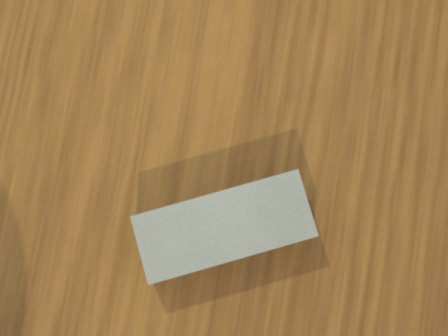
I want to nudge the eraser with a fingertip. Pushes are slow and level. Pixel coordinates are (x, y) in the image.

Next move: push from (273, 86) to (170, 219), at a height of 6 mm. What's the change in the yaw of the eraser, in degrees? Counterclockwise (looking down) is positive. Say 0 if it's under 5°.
20
